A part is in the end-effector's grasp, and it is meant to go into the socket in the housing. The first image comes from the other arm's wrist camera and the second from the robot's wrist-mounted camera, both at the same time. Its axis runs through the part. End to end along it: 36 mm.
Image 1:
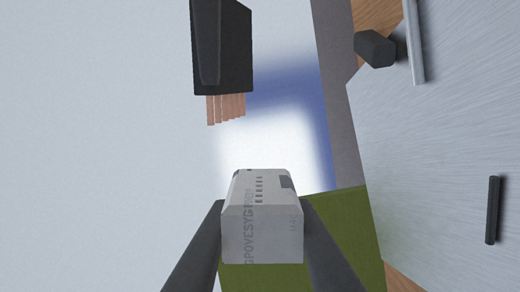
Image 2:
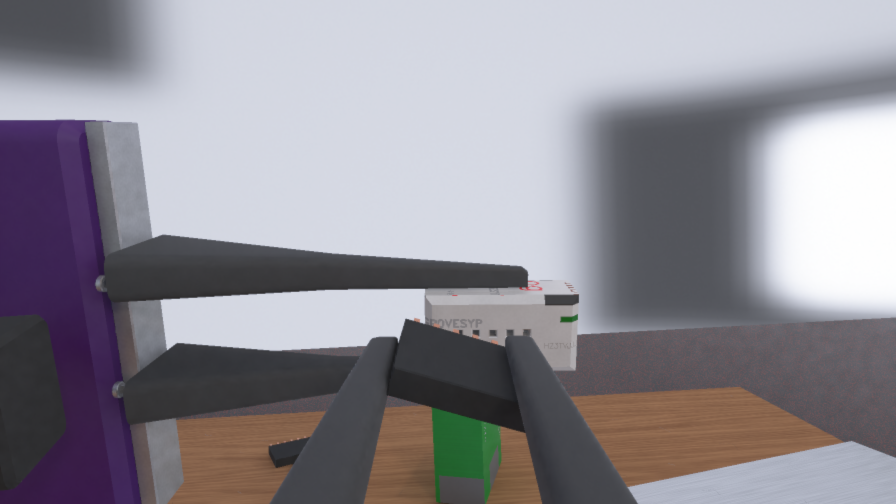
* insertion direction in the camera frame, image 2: [0.00, -0.22, 0.98]
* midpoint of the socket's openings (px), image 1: (259, 188)
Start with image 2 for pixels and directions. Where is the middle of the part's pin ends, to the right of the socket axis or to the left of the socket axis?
left
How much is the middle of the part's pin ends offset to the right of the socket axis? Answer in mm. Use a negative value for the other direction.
-5.4
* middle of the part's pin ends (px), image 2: (465, 334)
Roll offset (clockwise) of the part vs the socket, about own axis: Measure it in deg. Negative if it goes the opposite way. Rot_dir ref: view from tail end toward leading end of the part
17
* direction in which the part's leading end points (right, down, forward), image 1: [0.02, 0.98, 0.20]
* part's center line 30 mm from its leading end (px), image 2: (468, 389)
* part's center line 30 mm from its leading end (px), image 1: (225, 18)
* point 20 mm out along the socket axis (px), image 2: (489, 361)
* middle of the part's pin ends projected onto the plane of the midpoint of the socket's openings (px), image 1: (231, 194)
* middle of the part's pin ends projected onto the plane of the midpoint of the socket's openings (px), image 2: (462, 304)
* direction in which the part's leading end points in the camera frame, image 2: [0.00, -0.22, 0.98]
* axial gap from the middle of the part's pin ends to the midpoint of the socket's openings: 24.7 mm
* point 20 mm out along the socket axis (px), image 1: (258, 131)
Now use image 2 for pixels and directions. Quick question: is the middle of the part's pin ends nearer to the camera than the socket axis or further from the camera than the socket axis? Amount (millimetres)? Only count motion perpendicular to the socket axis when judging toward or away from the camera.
nearer, 10.0 mm
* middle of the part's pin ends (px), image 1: (228, 120)
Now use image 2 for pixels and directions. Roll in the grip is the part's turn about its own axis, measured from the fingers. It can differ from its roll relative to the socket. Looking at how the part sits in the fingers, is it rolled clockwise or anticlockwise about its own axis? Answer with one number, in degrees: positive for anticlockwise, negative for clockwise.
-17
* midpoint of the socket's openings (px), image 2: (484, 333)
